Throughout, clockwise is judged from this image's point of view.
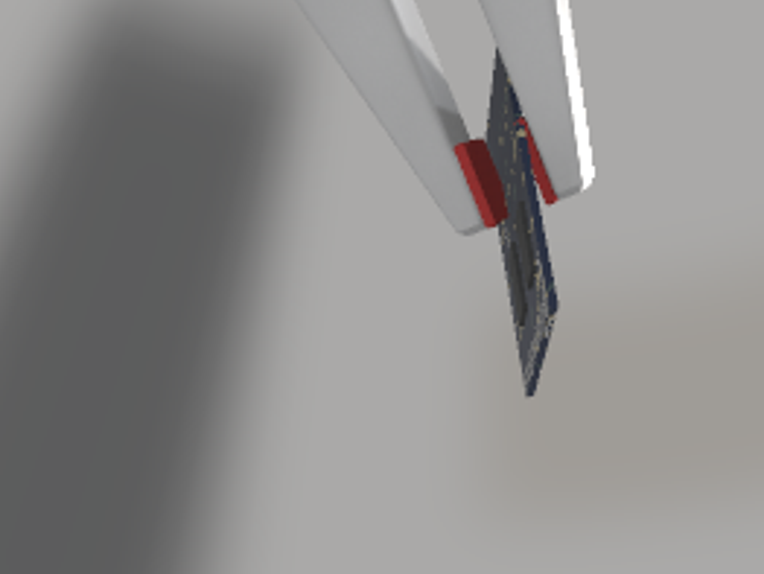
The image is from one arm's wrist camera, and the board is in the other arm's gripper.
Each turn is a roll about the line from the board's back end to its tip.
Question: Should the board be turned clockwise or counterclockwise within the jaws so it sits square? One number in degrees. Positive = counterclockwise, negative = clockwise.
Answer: 28
